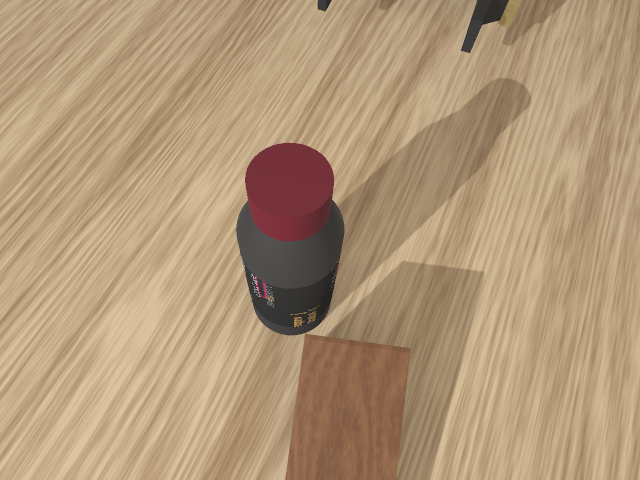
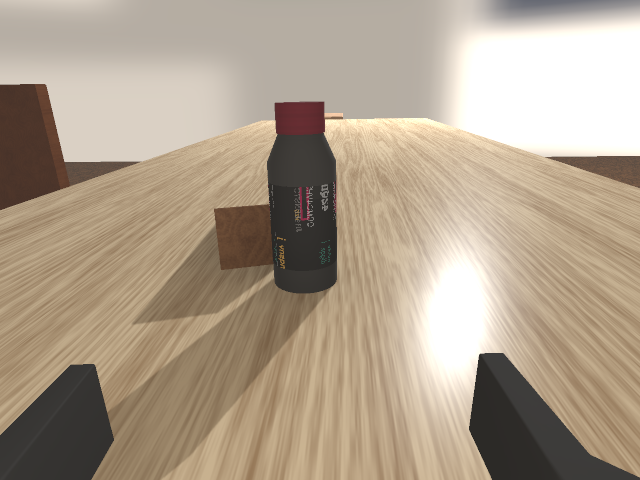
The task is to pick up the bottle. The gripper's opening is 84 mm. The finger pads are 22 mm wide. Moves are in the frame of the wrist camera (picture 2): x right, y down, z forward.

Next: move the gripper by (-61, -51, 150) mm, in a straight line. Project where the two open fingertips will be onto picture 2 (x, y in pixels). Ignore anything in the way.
(136, 216) and (277, 213)

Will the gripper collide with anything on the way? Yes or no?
Yes

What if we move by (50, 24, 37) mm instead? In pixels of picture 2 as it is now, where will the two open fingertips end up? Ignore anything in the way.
(323, 431) and (585, 423)

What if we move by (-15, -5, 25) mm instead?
(100, 352) and (389, 344)
